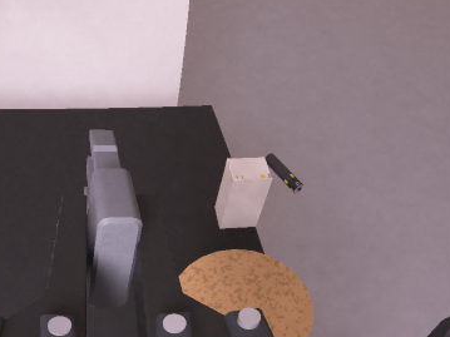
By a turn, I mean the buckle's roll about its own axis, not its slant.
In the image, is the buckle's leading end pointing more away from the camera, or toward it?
away
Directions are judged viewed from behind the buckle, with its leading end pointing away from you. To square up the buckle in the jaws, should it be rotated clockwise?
no
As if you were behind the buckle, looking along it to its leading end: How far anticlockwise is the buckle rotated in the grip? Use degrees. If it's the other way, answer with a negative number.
-4
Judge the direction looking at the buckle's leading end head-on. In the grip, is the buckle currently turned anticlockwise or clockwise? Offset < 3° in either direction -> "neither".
anticlockwise
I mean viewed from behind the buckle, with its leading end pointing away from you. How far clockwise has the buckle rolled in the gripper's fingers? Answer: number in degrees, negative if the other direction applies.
4
